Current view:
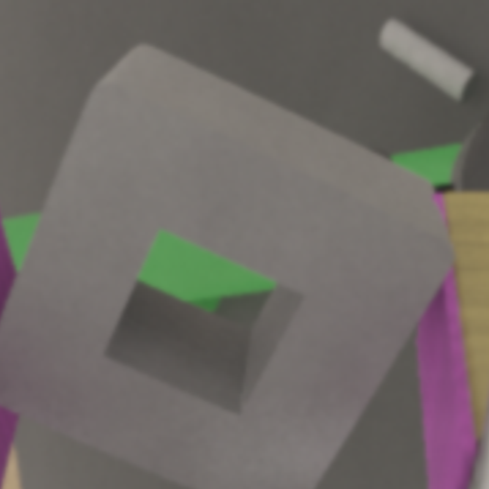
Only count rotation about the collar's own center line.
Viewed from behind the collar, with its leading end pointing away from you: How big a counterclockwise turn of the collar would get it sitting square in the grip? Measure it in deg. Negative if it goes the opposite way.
27
